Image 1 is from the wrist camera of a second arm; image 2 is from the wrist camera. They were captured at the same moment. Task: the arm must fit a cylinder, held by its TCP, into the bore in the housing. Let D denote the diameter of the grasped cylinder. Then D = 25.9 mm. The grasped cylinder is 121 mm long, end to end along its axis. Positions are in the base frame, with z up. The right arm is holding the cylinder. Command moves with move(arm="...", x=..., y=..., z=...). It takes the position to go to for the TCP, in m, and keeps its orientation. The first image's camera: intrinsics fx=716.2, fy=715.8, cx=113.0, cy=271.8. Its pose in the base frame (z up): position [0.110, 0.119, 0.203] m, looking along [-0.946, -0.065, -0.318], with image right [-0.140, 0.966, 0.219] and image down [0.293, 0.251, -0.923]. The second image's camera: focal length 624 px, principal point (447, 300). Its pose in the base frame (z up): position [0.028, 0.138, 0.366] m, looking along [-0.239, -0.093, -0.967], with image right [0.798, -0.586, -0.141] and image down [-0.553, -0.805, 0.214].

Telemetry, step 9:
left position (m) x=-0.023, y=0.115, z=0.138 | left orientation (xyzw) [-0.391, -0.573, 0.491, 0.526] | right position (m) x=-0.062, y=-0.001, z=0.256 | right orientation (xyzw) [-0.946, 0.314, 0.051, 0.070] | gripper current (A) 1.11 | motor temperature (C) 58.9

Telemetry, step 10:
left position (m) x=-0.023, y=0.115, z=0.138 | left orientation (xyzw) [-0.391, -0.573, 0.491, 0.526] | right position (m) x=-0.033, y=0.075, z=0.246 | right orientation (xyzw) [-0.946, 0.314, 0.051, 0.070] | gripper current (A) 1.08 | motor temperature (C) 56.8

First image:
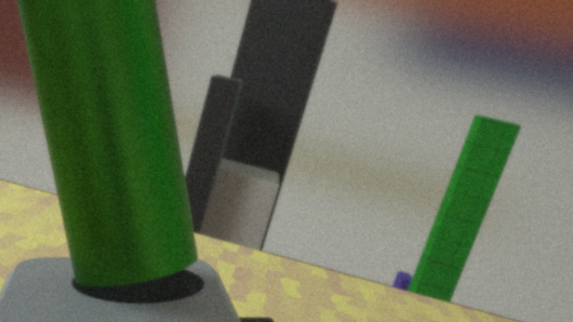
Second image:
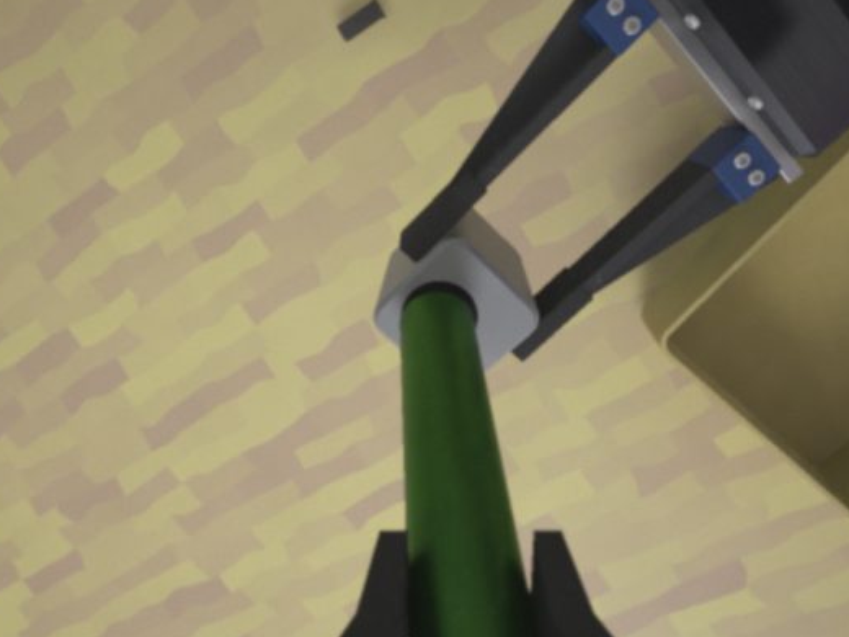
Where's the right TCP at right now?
x=-0.033, y=0.075, z=0.246
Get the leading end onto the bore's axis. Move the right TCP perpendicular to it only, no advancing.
move(arm="right", x=-0.031, y=0.076, z=0.246)
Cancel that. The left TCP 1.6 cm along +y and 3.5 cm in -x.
move(arm="left", x=-0.058, y=0.131, z=0.138)
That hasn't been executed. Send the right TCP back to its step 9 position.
move(arm="right", x=-0.062, y=-0.001, z=0.256)
